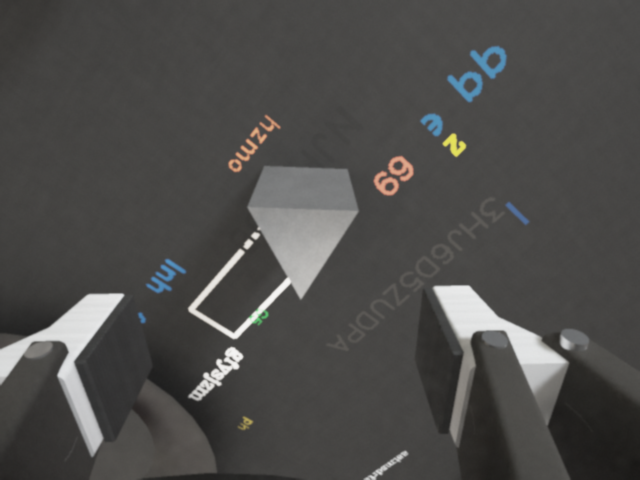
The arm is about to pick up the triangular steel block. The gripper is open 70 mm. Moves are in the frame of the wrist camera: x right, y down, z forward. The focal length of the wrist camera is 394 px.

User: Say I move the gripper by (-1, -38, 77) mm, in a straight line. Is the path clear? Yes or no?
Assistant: No

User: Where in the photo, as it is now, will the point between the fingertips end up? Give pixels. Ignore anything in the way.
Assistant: (295, 205)

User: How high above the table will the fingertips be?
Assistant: -16 mm

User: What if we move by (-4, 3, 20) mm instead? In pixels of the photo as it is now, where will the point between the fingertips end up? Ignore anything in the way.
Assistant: (275, 322)
